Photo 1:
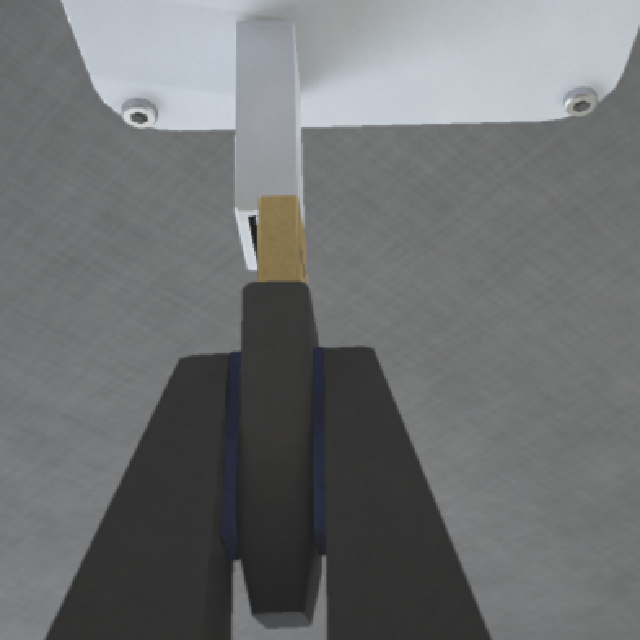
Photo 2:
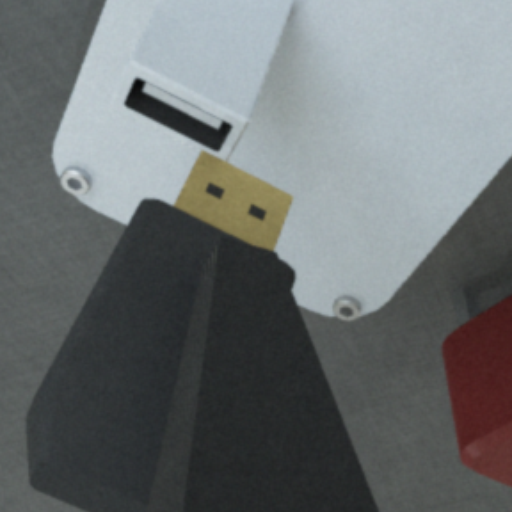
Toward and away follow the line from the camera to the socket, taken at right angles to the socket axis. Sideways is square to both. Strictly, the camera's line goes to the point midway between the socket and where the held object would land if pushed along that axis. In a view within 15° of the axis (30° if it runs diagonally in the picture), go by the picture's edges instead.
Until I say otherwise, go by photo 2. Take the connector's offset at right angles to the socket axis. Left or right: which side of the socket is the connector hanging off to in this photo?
right
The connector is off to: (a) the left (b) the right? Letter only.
b
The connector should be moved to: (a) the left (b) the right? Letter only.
a
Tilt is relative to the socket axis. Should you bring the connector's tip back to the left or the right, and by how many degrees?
The left, 3°
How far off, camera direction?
3 mm too far from the camera.
